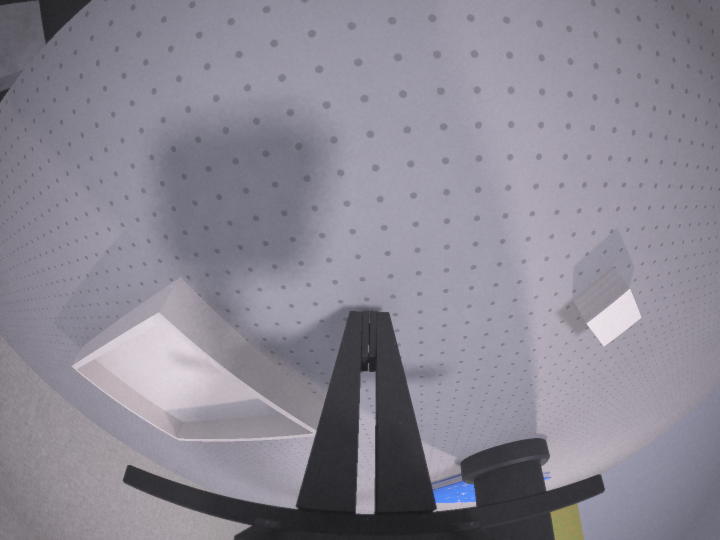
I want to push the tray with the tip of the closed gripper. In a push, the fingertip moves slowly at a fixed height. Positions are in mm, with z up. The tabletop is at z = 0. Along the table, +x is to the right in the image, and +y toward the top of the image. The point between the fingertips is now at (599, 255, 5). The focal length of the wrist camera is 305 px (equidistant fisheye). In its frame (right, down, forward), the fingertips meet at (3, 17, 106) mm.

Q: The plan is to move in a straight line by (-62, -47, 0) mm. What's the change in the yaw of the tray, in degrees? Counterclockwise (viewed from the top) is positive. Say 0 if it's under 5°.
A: 0
